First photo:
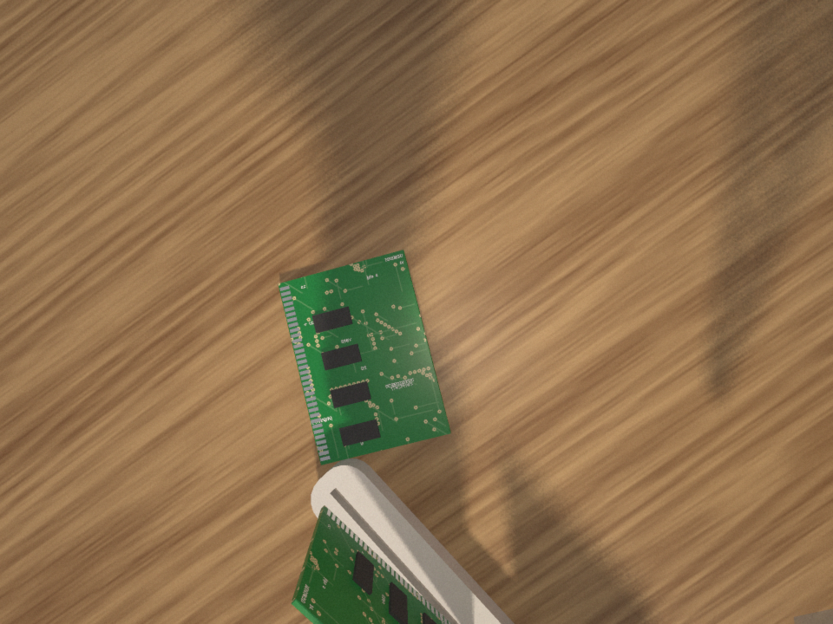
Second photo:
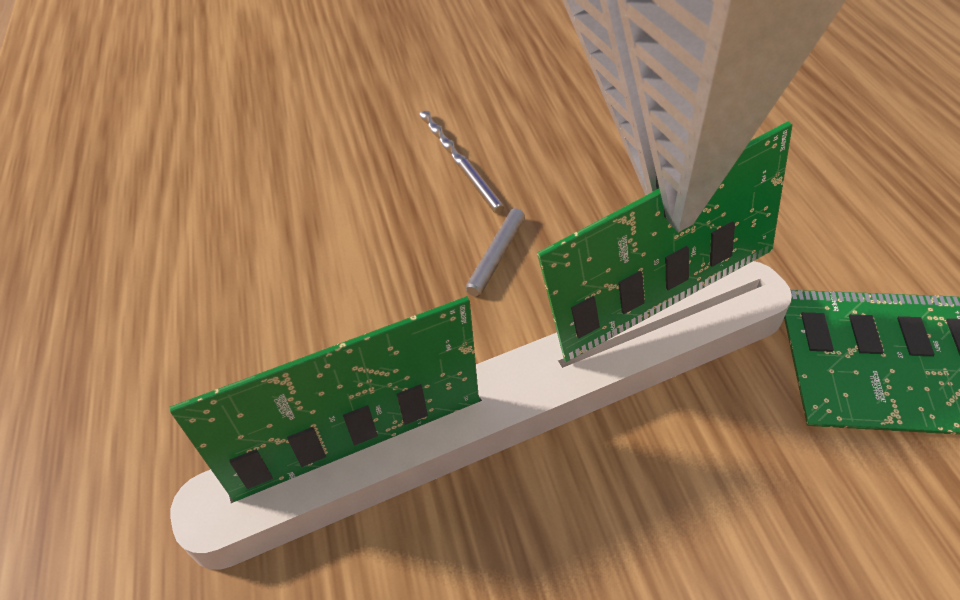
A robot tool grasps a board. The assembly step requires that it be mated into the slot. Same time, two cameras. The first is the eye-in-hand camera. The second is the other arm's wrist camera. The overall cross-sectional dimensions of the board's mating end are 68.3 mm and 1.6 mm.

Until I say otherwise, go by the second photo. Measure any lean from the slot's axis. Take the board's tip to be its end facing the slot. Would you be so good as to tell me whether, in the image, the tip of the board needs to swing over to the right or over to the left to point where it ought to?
It needs to swing 8° over to the left.
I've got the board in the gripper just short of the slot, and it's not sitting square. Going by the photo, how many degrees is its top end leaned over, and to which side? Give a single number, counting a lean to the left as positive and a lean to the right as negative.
8°
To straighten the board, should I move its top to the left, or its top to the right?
Top to the right
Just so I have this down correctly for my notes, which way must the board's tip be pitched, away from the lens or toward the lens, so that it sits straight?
Toward
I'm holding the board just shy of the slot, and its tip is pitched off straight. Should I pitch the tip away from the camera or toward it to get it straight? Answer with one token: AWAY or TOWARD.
TOWARD
